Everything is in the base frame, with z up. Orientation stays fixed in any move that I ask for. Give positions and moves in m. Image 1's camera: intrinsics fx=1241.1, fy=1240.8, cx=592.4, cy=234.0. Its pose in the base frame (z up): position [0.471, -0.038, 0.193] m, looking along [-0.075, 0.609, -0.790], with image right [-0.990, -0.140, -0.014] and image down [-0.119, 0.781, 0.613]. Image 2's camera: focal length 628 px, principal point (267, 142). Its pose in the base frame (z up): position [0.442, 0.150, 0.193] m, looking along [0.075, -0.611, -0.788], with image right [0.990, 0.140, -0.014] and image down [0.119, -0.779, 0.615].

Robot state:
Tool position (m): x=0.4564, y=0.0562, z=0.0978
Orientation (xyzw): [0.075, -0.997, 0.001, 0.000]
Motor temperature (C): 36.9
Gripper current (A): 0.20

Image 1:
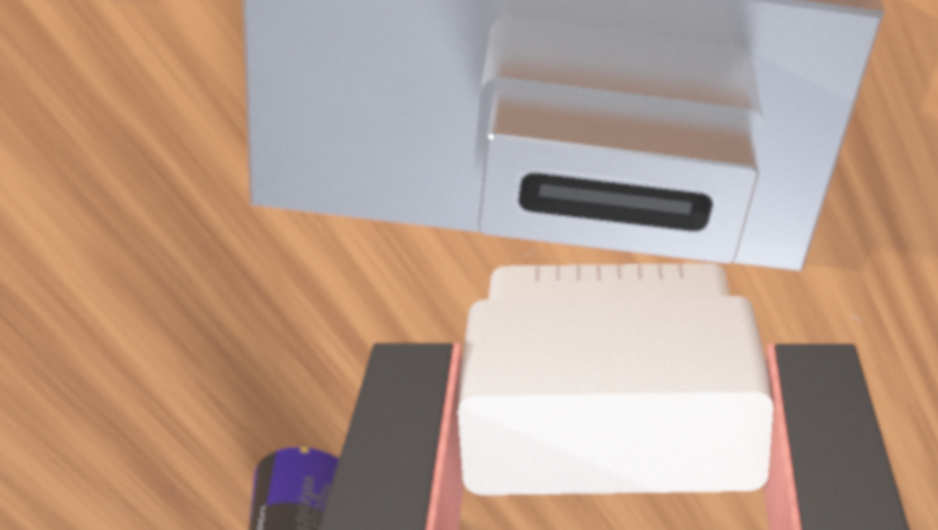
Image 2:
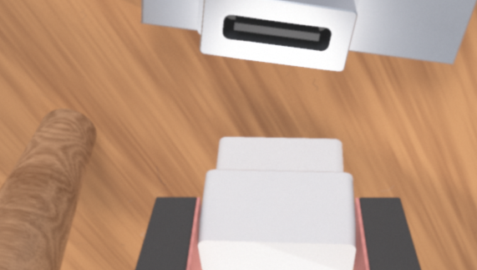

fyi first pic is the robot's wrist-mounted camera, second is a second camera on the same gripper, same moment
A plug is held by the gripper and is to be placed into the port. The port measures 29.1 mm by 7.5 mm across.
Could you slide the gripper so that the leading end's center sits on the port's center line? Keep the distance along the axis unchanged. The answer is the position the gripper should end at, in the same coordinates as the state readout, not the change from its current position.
x=0.4537, y=0.0678, z=0.0978
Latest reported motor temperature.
36.9 C
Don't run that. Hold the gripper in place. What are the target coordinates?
x=0.4564, y=0.0562, z=0.0978
